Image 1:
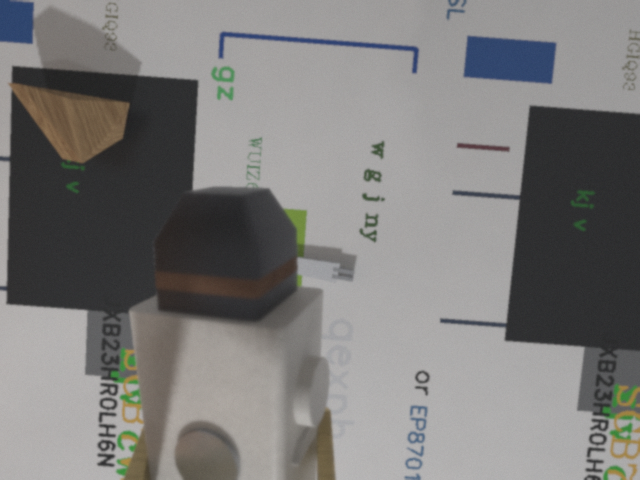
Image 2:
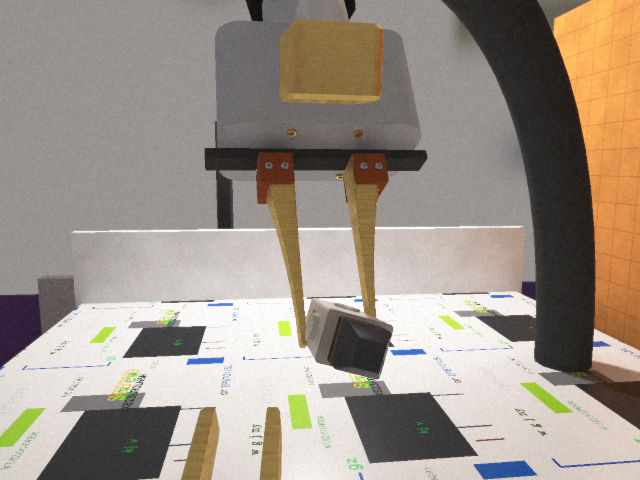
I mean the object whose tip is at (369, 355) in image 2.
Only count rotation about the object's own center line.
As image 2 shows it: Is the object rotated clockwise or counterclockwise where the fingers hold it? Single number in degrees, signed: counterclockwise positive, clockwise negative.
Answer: -17
